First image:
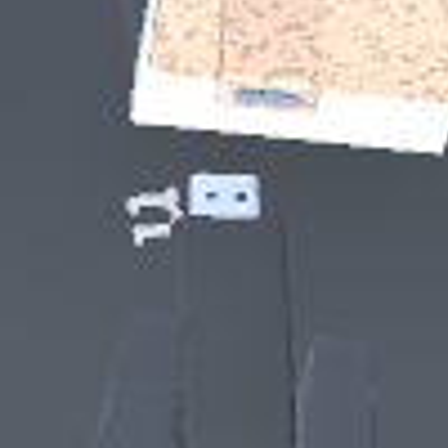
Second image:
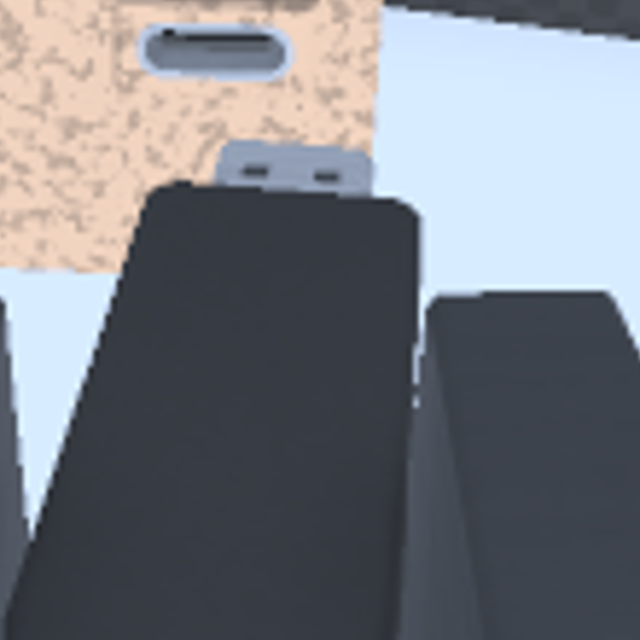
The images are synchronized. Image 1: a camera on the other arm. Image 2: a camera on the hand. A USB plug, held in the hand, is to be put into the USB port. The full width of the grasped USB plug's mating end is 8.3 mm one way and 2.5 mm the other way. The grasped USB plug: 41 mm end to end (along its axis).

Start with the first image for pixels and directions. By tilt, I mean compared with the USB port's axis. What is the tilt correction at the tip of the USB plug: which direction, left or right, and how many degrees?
Right, 4.8°
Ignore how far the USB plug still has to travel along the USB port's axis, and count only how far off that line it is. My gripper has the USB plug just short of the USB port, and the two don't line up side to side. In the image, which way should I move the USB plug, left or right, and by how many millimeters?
Right, 5.1 mm
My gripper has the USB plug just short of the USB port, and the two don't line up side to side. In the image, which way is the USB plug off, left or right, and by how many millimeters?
Left, 5.1 mm
